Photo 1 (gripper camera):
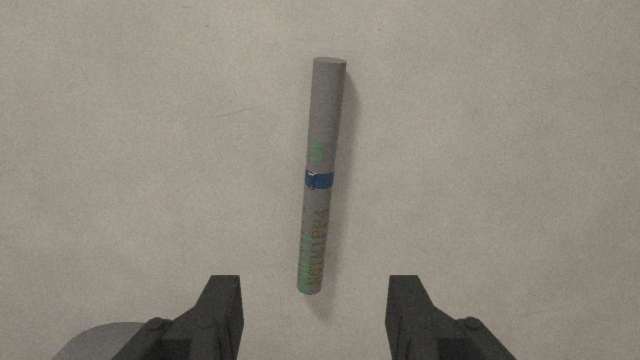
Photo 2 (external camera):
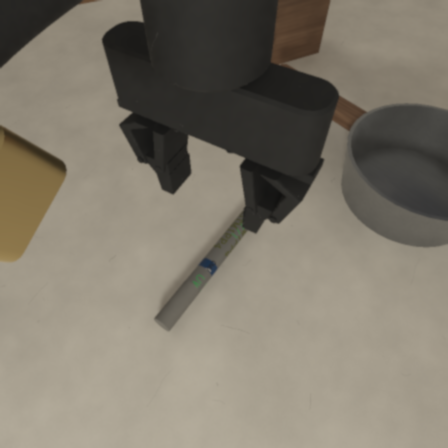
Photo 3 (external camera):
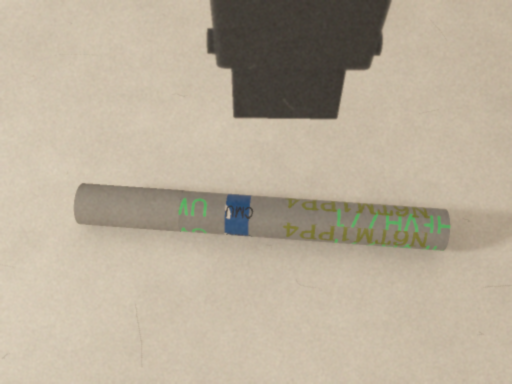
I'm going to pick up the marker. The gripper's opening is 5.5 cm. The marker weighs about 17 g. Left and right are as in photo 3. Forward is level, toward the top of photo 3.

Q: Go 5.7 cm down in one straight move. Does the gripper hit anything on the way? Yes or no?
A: No
